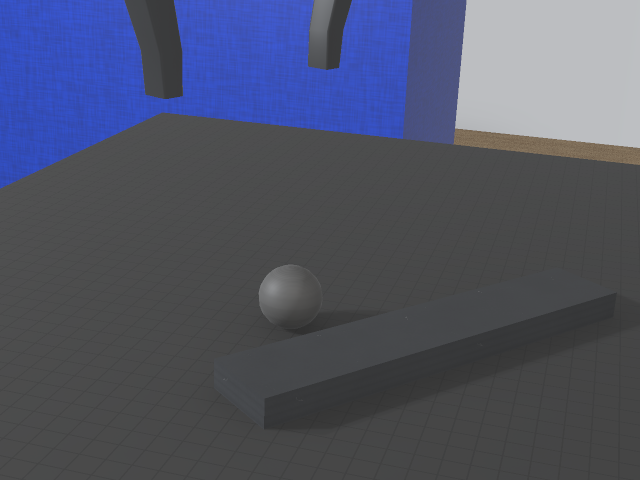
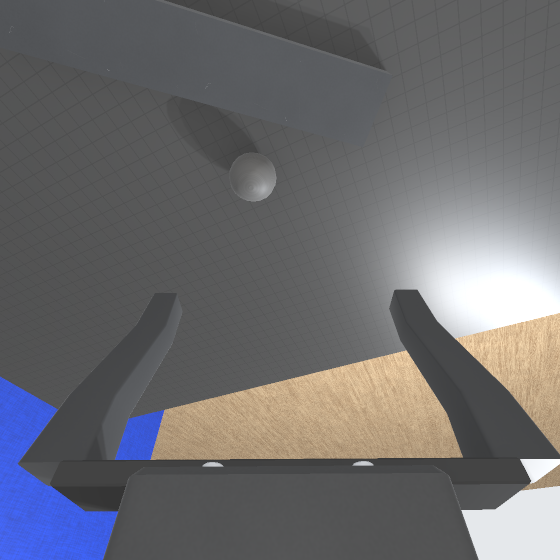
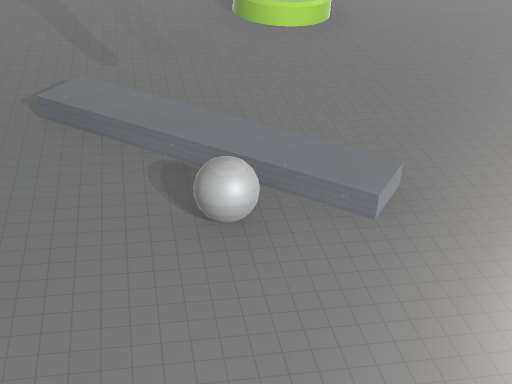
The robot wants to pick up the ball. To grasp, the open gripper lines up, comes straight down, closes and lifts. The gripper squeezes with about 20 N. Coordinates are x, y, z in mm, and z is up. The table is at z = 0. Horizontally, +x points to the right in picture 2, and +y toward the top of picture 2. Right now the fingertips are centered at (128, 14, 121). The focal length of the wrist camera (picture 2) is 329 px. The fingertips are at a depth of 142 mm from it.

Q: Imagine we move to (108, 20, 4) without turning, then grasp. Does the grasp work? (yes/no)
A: yes

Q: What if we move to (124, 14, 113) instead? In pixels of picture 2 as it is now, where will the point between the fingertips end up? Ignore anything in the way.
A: (276, 288)

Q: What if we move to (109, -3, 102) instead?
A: (246, 299)

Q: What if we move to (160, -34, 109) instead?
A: (341, 349)

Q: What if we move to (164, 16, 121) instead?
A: (369, 297)

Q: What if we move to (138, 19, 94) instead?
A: (306, 255)

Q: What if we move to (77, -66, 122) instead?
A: (196, 400)

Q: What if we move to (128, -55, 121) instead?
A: (283, 388)

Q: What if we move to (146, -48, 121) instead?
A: (316, 381)
